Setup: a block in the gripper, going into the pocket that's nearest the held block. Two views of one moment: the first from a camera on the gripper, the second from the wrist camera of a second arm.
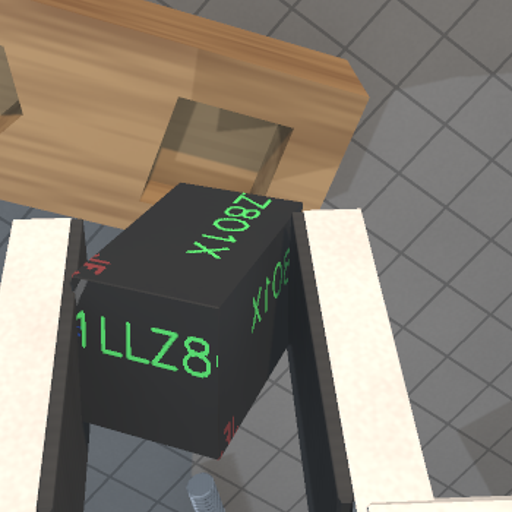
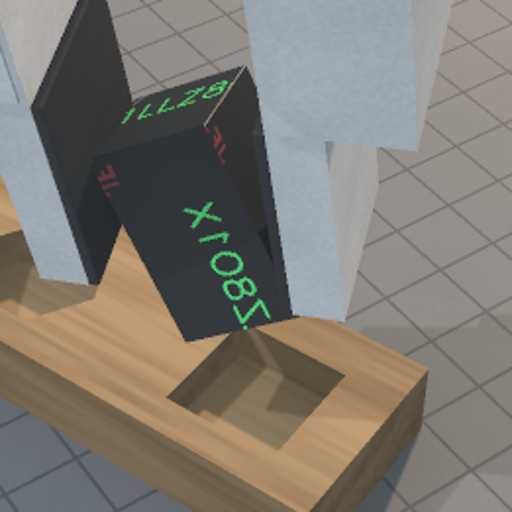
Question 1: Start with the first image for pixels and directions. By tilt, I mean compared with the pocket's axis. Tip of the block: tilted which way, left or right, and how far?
26° to the right
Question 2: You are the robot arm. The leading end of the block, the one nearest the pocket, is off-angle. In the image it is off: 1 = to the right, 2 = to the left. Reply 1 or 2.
1
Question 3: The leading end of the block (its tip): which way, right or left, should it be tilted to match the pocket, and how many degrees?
Left, 26°
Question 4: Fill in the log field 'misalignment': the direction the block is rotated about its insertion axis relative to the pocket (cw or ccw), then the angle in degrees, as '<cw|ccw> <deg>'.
ccw 21
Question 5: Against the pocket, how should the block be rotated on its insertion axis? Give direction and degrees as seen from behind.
Clockwise 21°
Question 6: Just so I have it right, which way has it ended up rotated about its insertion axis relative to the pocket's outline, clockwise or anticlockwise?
Anticlockwise
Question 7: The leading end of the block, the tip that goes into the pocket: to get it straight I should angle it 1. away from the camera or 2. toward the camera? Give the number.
2
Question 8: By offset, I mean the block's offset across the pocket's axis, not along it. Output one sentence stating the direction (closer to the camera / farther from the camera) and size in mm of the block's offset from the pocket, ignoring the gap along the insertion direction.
The block is 1.6 mm farther from the camera.
